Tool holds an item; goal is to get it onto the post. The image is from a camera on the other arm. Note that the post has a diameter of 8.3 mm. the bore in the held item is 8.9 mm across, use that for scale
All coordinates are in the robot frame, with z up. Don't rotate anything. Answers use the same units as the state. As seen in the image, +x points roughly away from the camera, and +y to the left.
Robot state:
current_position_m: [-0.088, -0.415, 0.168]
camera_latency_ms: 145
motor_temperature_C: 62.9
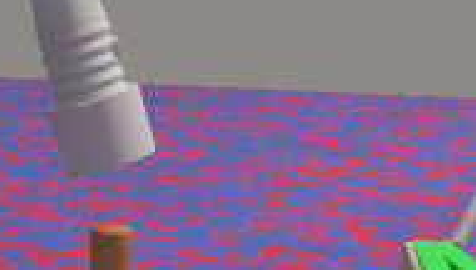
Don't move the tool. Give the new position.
[-0.088, -0.415, 0.168]
